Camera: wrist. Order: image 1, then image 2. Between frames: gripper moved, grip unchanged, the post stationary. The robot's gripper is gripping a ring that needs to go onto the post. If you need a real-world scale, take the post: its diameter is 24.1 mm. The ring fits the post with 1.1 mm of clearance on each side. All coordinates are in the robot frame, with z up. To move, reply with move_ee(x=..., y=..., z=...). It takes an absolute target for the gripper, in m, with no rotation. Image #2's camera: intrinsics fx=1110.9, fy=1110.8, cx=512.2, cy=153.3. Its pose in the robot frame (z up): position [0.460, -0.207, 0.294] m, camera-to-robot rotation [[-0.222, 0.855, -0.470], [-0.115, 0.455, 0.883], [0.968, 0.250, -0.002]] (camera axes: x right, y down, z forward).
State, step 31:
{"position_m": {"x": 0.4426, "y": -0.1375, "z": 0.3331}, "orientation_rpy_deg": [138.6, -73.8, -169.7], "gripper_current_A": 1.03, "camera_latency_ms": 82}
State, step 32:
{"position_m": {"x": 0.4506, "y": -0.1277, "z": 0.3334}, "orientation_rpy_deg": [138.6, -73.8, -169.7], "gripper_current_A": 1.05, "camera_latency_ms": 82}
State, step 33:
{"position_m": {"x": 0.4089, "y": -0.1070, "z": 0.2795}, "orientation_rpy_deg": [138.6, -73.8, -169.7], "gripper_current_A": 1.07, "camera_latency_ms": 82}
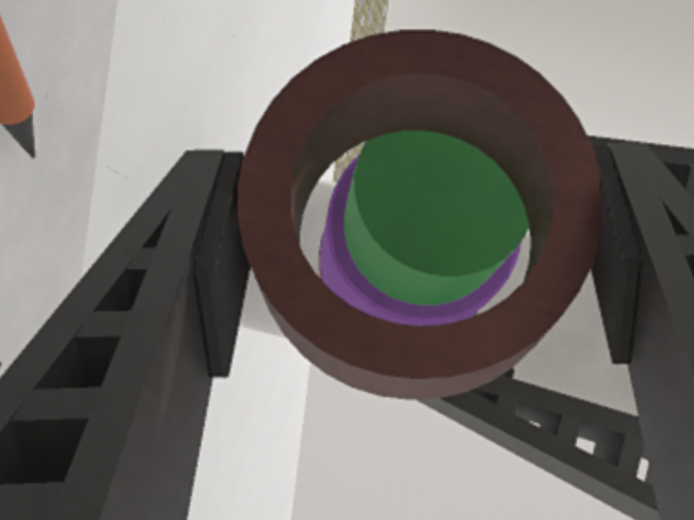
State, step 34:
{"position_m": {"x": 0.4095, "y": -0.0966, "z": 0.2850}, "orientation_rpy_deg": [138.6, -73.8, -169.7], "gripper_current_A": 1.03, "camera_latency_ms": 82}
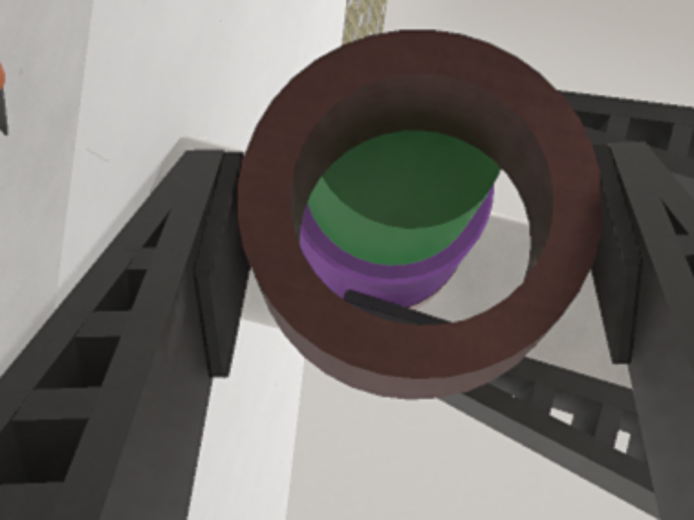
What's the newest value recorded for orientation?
[138.6, -73.8, -169.7]
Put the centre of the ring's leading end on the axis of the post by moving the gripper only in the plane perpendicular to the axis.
move_ee(x=0.3963, y=-0.0990, z=0.2810)
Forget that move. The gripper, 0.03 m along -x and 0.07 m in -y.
move_ee(x=0.3795, y=-0.1666, z=0.2850)
